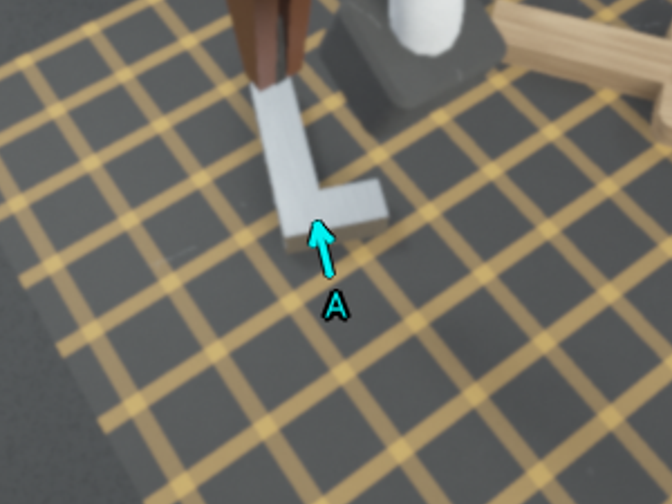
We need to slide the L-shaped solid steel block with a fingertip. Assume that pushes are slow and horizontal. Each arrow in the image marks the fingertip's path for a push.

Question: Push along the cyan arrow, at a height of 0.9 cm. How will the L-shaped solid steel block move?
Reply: It slides along with almost no turn.

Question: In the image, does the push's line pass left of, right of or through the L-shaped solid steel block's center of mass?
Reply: Through it

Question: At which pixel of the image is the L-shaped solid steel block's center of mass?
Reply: [303, 173]
